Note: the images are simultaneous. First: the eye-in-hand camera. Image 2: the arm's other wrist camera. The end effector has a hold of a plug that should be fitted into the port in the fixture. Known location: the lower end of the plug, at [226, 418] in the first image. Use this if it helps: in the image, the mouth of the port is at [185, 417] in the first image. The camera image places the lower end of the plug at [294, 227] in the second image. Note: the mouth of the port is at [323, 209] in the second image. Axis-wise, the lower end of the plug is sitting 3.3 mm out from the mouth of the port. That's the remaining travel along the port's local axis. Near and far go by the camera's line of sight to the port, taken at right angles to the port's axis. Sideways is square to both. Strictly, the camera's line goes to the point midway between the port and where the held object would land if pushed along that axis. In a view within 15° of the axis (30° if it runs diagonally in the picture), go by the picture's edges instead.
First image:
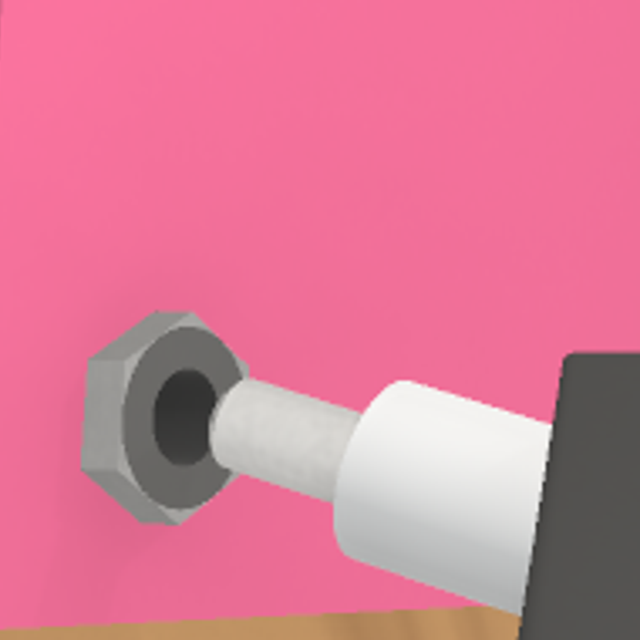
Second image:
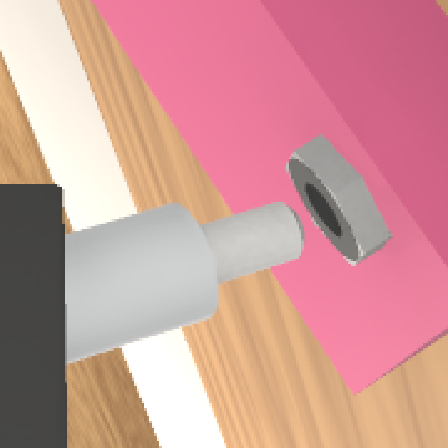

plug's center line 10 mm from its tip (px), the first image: [367, 464]
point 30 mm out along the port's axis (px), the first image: [584, 430]
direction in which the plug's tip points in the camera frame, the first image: [-0.89, -0.19, 0.41]
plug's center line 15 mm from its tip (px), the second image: [150, 272]
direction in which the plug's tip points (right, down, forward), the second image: [0.92, -0.20, 0.34]
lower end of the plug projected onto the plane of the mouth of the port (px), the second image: [323, 209]
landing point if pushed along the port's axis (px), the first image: [186, 417]

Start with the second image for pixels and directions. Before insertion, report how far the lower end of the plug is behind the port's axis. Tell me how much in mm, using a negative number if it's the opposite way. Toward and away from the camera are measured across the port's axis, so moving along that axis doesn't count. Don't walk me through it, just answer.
0.0

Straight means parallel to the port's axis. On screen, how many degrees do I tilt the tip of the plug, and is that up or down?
13.5°, up

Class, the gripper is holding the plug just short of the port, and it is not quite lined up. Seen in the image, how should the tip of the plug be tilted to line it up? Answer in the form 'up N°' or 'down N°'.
up 13.5°

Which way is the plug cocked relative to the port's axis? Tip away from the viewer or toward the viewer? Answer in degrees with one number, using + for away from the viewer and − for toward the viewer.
13.0

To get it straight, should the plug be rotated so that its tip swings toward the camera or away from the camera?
Toward the camera
